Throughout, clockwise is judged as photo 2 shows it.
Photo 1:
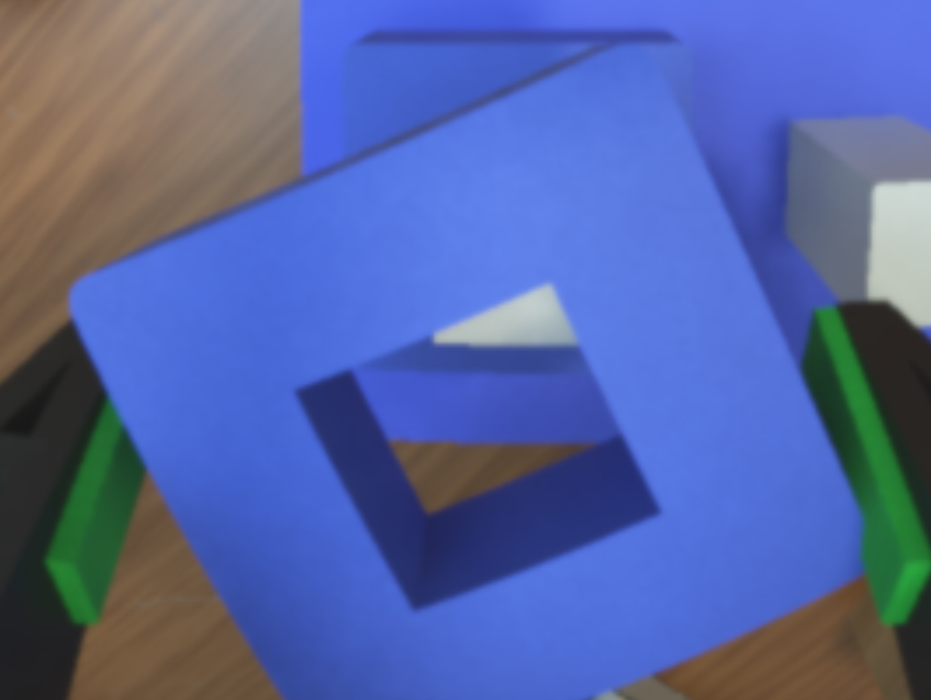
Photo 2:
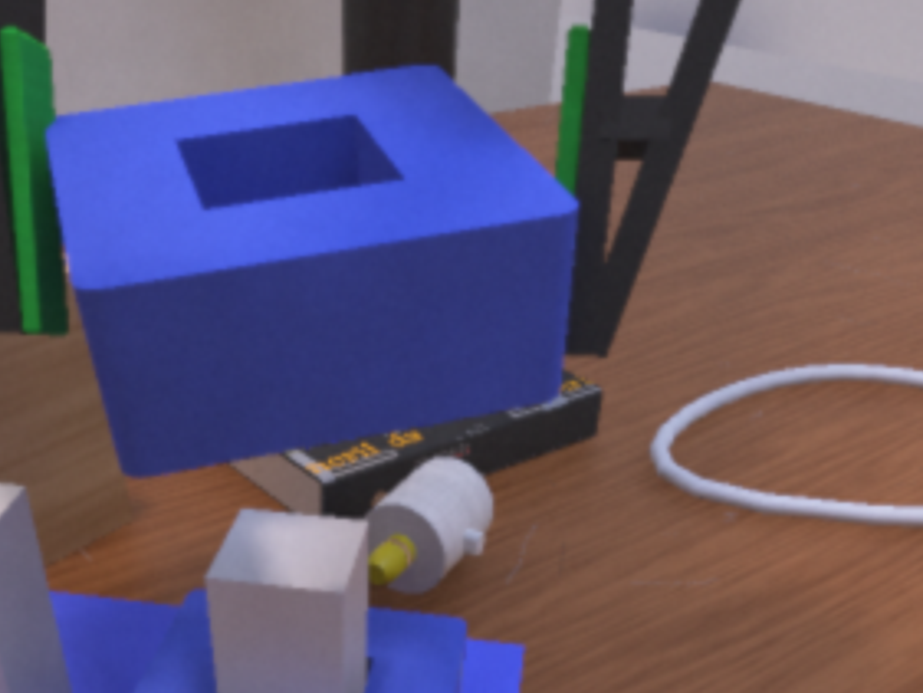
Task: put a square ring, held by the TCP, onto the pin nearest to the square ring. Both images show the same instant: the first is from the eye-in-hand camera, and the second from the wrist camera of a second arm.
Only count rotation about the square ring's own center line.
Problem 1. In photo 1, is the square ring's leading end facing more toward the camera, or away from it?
Away
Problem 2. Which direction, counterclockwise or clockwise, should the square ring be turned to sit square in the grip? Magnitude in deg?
Clockwise, 25 deg
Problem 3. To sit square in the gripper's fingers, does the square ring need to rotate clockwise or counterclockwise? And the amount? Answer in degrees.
Clockwise, 25 deg
